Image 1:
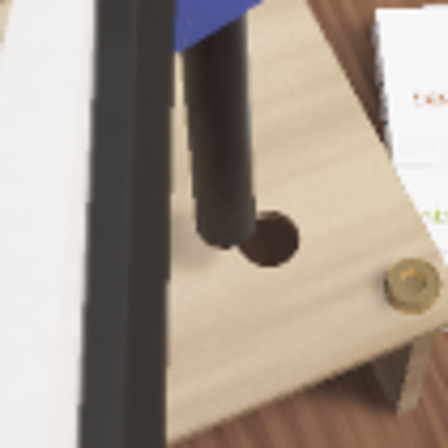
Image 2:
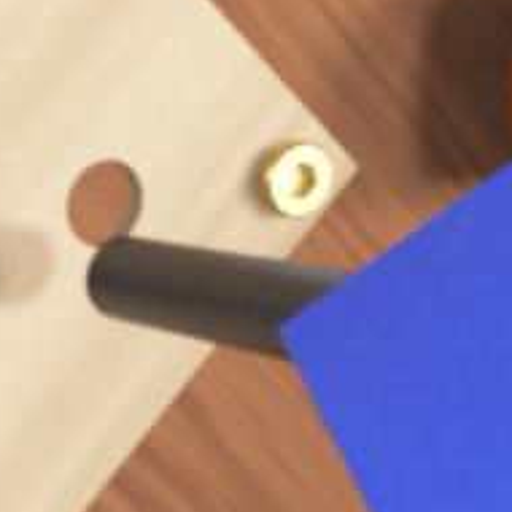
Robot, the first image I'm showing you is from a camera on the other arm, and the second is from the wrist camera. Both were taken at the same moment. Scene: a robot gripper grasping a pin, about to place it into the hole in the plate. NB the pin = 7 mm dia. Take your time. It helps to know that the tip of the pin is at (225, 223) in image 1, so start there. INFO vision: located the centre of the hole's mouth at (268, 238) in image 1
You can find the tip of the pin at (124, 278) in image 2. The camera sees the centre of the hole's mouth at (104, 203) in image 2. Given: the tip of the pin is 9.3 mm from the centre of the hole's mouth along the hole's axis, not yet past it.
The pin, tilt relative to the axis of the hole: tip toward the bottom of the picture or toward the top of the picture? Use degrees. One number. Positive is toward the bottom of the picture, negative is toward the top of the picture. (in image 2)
2.9
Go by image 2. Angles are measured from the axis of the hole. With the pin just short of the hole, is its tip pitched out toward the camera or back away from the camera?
Back away from the camera
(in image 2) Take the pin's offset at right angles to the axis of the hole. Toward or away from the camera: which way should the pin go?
Away from the camera
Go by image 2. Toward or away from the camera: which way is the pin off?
Toward the camera
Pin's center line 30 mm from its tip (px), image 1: (214, 61)
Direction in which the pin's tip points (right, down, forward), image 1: [-0.04, 0.63, 0.77]
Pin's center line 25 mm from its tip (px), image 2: (291, 311)
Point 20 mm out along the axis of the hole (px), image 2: (244, 238)
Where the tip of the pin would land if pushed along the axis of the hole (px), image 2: (65, 260)
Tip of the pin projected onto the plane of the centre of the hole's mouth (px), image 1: (225, 259)
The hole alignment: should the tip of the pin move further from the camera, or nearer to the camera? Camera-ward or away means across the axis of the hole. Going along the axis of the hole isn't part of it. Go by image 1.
Further
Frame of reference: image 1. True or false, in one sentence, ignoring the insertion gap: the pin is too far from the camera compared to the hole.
False, it is not too far from the camera.
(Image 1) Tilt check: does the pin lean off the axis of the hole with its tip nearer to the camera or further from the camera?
Nearer
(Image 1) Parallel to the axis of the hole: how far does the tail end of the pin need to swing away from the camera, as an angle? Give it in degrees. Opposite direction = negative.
-6.1
